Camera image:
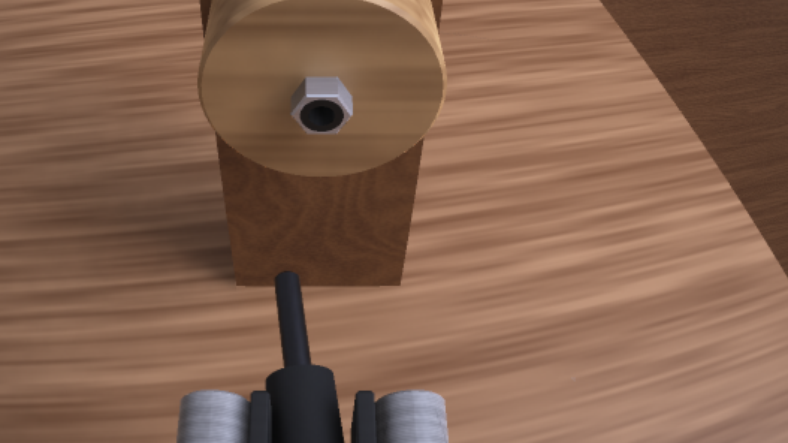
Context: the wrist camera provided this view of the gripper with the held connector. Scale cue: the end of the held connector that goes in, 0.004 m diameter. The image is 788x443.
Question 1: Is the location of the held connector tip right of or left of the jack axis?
left
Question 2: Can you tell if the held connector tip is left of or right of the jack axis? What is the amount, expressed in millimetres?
left, 6 mm
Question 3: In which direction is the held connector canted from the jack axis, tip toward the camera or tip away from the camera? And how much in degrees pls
toward, 1°
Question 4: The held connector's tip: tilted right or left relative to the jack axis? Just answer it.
left
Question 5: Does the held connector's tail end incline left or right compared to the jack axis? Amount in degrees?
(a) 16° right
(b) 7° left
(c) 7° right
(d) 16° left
c
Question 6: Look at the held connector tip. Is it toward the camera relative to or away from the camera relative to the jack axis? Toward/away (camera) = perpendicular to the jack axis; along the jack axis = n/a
away
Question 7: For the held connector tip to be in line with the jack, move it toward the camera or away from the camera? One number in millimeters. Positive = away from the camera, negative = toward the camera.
-9
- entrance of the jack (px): (321, 115)
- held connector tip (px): (286, 275)
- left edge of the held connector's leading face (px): (277, 276)
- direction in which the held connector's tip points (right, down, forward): [-0.12, -0.64, 0.76]
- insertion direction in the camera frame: [0.00, -0.64, 0.77]
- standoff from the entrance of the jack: 27 mm
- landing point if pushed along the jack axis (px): (290, 150)
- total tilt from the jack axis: 7°
